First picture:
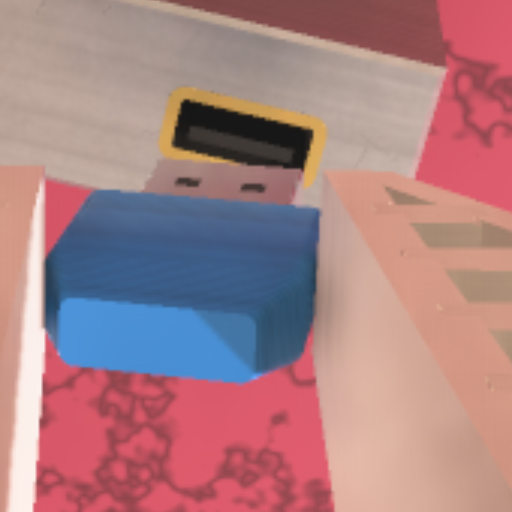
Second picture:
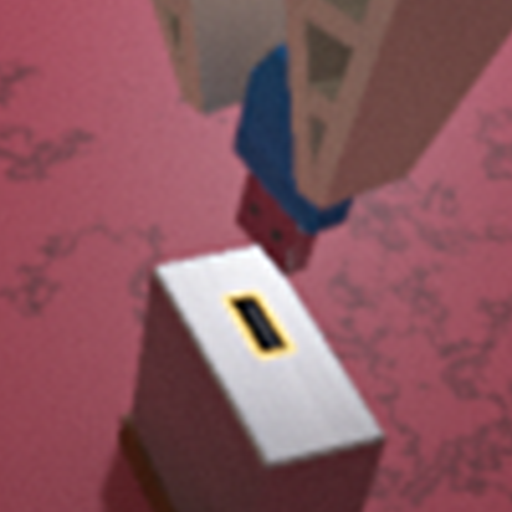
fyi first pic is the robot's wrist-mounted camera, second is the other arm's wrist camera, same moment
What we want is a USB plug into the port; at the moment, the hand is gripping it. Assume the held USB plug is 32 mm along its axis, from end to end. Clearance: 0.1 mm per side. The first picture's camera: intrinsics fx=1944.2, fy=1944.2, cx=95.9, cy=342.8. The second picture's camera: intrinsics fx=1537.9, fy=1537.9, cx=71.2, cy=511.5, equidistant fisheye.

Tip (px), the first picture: (230, 188)
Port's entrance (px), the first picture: (242, 138)
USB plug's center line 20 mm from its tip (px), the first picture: (187, 276)
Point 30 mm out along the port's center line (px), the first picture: (222, 268)
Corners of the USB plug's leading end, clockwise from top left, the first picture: (160, 156), (304, 168), (301, 220), (158, 207)
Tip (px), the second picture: (270, 245)
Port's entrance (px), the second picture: (258, 323)
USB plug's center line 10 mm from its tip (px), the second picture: (284, 195)
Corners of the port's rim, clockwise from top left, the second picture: (226, 298), (255, 293), (290, 348), (261, 354)
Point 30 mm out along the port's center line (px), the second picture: (292, 163)
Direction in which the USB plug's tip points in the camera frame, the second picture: [-0.10, 0.54, 0.83]
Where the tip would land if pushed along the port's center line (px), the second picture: (252, 326)
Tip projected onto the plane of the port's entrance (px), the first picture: (240, 126)
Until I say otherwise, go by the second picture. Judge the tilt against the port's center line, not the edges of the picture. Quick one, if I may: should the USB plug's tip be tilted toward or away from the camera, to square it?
Toward
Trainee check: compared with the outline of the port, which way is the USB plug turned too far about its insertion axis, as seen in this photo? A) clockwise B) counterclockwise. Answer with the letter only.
B
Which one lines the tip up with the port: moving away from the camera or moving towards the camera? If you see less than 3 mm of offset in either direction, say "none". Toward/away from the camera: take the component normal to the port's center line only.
none
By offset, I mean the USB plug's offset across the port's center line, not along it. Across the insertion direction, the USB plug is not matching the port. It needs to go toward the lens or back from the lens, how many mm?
Back from the lens, 1.0 mm.
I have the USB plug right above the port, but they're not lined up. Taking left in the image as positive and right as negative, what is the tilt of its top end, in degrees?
-3°
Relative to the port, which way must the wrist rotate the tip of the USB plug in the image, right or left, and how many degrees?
Right, 3 degrees
